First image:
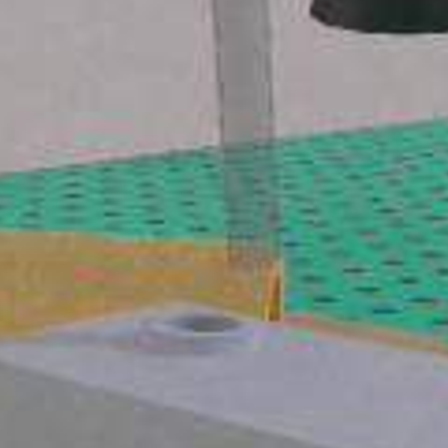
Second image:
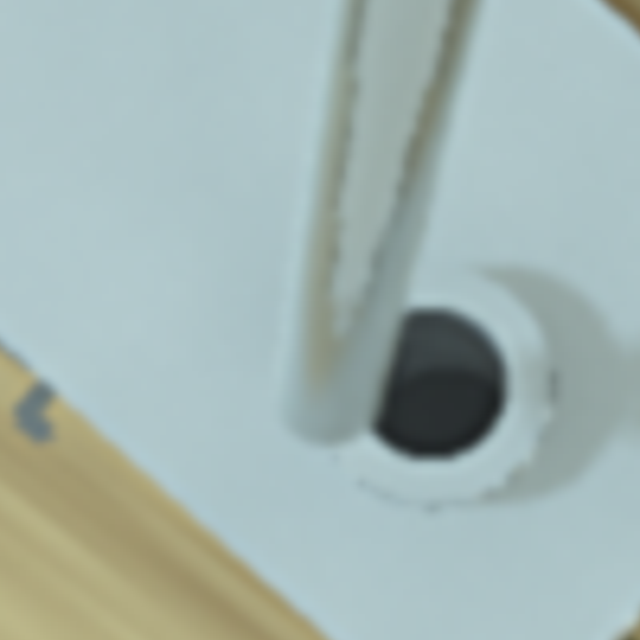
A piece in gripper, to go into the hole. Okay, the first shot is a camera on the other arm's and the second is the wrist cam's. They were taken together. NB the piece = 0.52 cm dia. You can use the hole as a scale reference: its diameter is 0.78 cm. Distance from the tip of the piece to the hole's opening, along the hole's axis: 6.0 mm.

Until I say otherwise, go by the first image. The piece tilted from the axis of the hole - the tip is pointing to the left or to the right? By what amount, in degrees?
Right, 6°
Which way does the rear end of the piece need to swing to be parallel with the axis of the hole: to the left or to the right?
Right
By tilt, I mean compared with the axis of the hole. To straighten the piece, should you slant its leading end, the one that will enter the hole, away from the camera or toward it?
toward
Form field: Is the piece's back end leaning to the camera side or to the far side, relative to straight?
The back end leans 8° to the camera side.
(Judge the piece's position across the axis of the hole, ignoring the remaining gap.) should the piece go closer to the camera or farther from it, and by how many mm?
closer to the camera, 1.2 mm
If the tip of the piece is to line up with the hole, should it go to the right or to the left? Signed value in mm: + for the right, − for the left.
-4.8
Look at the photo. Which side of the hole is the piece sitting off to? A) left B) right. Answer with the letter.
B
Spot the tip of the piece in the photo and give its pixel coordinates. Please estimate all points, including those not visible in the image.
[254, 261]
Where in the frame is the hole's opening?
[203, 323]
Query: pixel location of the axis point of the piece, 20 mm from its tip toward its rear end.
[242, 54]
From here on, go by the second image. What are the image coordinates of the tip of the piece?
[327, 394]
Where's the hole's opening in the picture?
[431, 383]
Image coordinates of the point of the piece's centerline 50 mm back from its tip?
[393, 74]
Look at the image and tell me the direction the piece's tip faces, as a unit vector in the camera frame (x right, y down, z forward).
[-0.13, 0.16, 0.98]
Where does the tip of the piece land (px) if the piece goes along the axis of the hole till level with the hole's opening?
[334, 405]
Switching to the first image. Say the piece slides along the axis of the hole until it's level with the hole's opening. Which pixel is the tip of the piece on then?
[252, 321]
